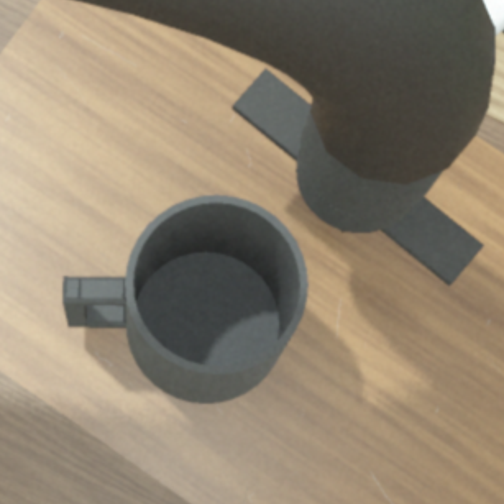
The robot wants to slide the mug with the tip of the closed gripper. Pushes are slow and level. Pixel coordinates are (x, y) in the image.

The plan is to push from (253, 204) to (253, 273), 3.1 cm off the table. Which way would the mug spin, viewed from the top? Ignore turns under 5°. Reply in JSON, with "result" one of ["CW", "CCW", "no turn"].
{"result": "CW"}
